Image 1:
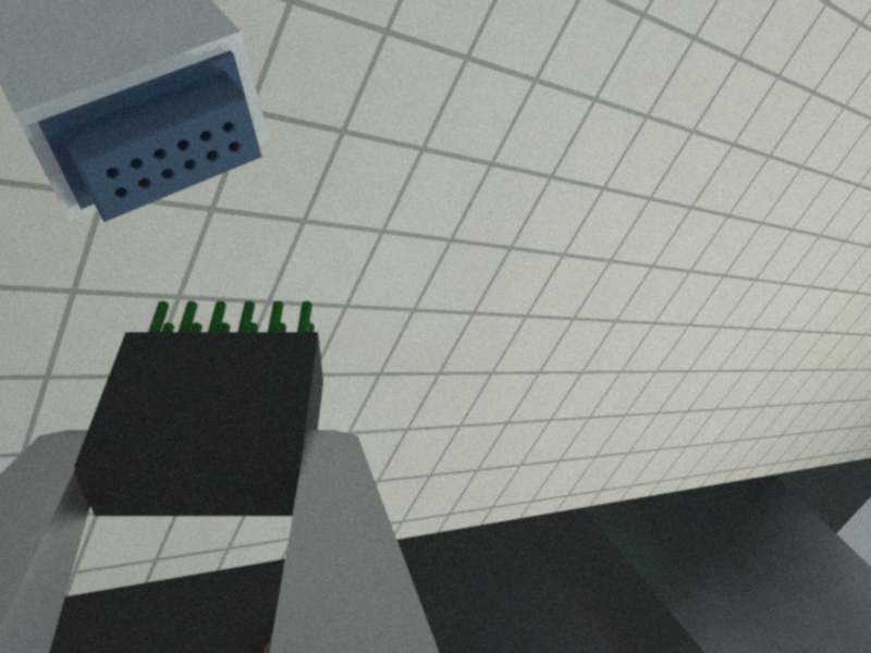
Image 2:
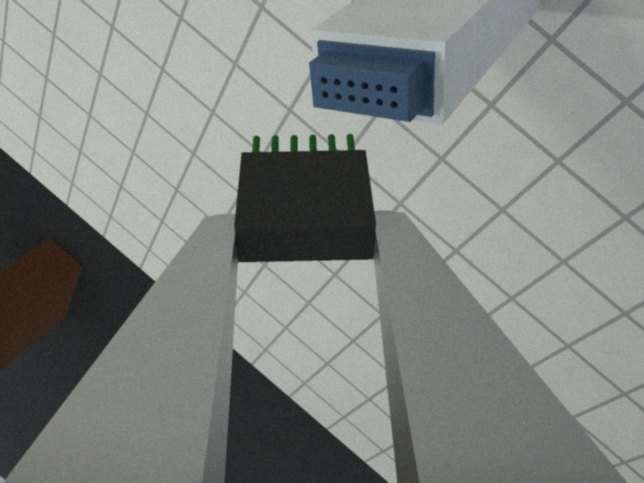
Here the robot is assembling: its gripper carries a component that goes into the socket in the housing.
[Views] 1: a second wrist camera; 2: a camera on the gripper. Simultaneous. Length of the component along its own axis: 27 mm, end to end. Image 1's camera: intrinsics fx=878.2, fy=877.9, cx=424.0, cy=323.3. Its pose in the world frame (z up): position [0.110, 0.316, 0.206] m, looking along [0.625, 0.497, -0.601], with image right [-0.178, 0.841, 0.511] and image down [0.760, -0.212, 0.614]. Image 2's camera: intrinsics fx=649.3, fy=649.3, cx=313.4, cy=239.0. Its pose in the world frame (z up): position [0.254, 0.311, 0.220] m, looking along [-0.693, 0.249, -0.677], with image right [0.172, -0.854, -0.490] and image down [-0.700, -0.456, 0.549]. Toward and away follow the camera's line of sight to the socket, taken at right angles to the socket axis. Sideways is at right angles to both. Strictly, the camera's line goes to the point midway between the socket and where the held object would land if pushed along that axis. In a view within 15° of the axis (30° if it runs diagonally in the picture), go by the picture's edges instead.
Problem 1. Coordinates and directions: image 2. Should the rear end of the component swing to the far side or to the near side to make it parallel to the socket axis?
far side
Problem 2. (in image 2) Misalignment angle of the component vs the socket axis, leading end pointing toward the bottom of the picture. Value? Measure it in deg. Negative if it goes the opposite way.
-26
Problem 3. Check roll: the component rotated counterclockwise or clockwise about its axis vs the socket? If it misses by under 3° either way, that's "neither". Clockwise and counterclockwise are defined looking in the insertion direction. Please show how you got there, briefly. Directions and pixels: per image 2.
Across its leading end, its midline runs from (257, 146) to (349, 144)
Matched to the socket, that would run from (257, 150) to (349, 140)
So it's rolled about 7° clockwise
Answer: clockwise
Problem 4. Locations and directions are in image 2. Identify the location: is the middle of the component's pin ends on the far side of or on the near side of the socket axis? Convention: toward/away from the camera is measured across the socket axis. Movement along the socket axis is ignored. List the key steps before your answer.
Image 2: leading end at (303, 145), socket at (358, 92)
Image 1: leading end at (237, 315), socket at (175, 160)
Let g be the gap along the axis, d the offset away from image 2's camera, and s the offset downward in image 2
s ≈ 0.6 mm
In image 2 it looks 14.1 mm out along the axis: 0.58 g + 0.81 d = 14.1
In image 1 it looks 19.5 mm out along the axis: 0.58 g - 0.43 d - 0.69 s = 19.5
Solving: g = 30.9 mm, d = -4.7 mm
Answer: near side
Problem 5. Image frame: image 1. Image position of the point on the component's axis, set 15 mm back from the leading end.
(215, 404)
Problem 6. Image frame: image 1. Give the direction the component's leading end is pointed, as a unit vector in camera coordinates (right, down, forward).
[0.00, -0.66, 0.75]
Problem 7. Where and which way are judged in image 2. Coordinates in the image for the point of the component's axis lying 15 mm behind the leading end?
(304, 195)
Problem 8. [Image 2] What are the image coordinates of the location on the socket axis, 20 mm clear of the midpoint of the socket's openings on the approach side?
(314, 131)
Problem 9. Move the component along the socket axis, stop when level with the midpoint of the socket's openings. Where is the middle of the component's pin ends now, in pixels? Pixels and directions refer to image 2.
(373, 82)
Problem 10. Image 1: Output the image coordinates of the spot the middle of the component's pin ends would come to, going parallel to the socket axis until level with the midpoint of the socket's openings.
(155, 186)
